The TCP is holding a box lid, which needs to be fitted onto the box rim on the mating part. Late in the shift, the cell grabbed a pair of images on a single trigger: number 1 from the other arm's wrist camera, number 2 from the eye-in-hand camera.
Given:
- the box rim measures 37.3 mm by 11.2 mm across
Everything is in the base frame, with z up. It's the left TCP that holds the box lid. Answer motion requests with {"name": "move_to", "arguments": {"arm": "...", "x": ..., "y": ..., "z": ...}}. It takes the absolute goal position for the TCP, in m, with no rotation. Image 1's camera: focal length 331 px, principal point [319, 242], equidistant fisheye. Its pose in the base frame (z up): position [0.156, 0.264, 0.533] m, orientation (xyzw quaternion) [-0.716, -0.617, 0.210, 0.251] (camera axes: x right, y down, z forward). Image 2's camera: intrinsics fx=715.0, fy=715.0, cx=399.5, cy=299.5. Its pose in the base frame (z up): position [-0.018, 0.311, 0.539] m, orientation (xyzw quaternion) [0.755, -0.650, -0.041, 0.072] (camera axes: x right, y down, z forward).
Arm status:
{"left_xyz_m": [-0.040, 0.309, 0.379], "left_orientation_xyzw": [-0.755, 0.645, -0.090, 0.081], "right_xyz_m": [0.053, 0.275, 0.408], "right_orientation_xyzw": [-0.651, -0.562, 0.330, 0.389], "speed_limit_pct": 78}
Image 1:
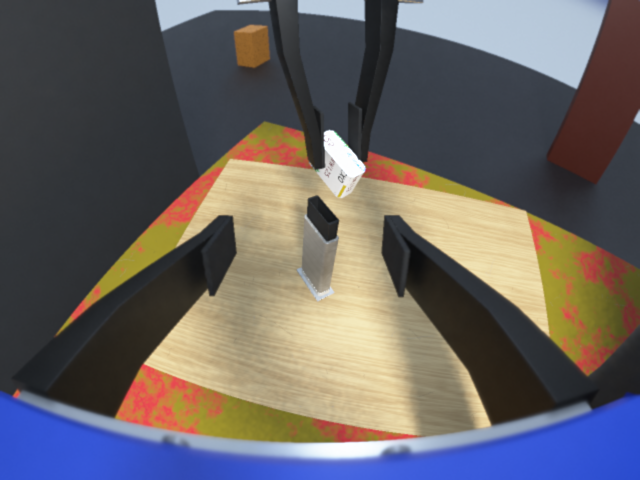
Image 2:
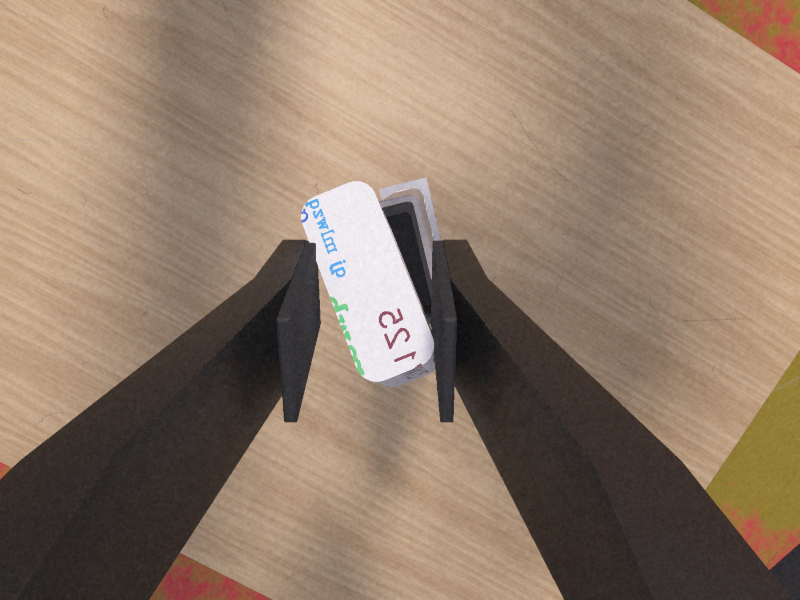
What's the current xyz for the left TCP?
[-0.040, 0.309, 0.379]
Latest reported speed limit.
78%
